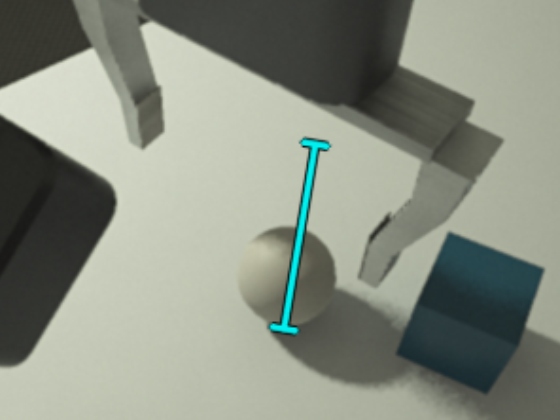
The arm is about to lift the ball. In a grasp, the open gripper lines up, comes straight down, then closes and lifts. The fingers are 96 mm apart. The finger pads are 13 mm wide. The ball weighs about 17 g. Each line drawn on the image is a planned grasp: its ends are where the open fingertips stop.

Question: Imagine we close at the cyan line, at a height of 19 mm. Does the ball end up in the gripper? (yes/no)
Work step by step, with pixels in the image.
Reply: Open fingertips: [284, 328] and [315, 144]
Way in: clear.
The fingers overlap it by 19 mm from their tips.
Width at the pads: 37 mm
Once gripped, the pads press on it head-on.
Weight: about 17 g
Center of mass: [286, 275], 2 mm horizontally from the middle of where it's gripped
The pads can hold that.
Answer: yes
